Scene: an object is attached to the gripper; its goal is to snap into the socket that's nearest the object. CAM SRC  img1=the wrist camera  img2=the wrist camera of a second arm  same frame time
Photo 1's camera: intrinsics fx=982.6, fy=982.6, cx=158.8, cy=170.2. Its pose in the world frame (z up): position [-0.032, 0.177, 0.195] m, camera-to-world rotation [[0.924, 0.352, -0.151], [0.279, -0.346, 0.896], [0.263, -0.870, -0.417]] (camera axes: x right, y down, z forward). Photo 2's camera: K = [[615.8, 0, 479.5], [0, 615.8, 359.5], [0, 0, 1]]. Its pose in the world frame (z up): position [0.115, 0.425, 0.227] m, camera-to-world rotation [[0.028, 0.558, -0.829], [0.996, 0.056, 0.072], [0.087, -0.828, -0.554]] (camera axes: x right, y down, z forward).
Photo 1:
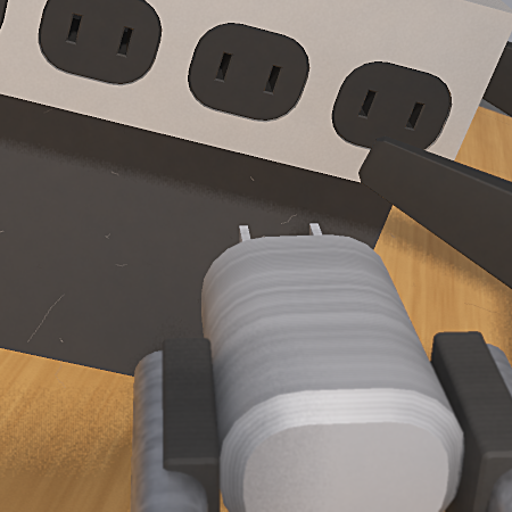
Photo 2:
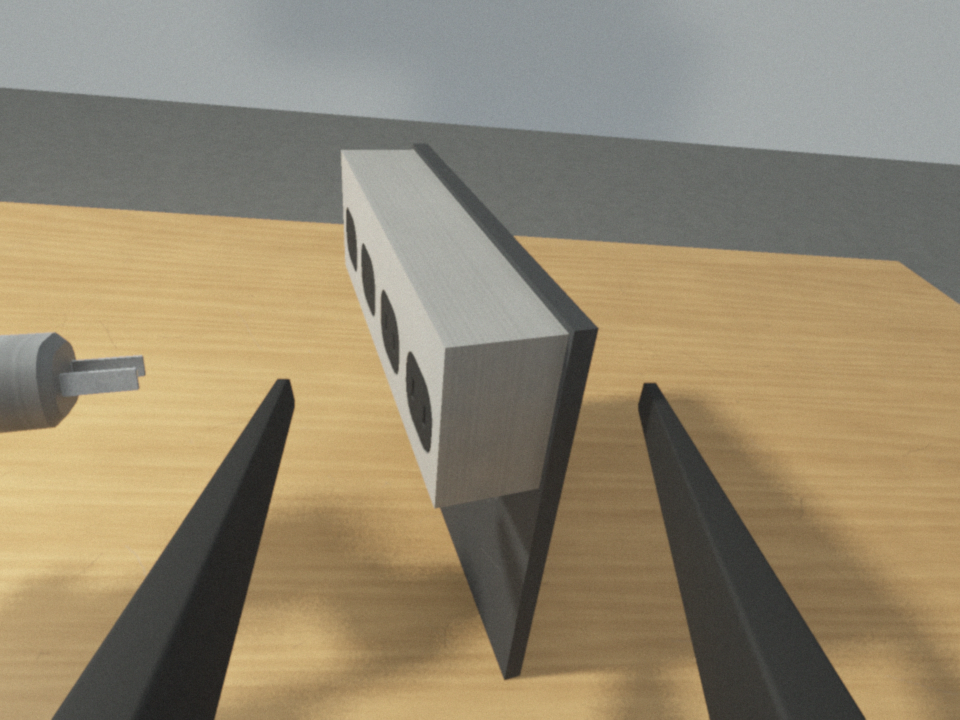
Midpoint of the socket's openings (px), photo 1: [248, 73]
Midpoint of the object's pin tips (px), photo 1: [278, 239]
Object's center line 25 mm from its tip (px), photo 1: [298, 313]
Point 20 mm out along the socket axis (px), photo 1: [256, 103]
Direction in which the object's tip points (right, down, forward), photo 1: [-0.02, -0.40, 0.91]
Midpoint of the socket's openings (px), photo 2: [389, 332]
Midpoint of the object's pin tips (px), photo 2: [141, 372]
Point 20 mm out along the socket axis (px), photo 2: [326, 338]
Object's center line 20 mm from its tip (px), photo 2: [62, 378]
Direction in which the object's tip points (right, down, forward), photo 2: [0.94, -0.08, 0.33]
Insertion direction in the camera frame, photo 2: [0.94, -0.11, 0.32]
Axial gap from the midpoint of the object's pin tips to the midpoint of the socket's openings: 73.4 mm
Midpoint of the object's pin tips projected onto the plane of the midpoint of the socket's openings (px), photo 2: [389, 345]
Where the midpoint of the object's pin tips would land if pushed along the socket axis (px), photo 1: [243, 92]
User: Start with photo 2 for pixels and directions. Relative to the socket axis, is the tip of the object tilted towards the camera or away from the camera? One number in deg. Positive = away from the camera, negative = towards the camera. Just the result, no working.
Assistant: 1
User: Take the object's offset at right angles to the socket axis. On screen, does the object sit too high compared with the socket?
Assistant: No
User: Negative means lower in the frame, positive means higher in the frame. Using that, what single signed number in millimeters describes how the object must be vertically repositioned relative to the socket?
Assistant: +4.4 mm
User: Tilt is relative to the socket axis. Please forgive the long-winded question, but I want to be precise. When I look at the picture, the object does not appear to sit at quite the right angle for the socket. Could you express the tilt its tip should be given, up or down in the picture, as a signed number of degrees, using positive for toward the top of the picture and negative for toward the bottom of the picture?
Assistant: +2°
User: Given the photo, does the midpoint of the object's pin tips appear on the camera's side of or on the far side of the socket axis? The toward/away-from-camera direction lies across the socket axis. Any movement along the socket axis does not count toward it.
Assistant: Far side
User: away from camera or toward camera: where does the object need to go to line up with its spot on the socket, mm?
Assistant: toward camera, 2.6 mm
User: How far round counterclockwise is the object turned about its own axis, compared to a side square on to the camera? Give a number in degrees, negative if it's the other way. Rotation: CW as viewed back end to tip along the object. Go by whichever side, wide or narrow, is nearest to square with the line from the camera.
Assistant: -17
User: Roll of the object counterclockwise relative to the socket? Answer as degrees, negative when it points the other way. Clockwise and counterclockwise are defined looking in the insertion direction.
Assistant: 17
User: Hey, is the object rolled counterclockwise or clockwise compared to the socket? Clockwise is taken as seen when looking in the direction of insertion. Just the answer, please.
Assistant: Counterclockwise
